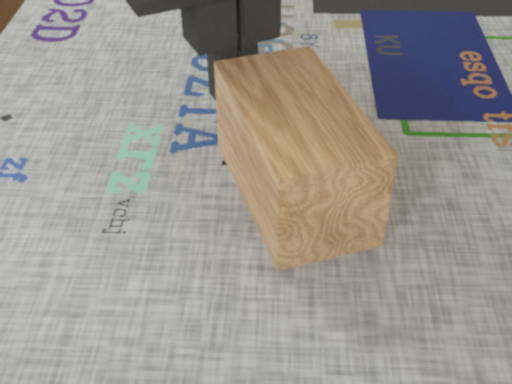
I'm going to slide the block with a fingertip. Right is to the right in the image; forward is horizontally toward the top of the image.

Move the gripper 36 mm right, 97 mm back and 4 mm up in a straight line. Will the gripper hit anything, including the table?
Yes
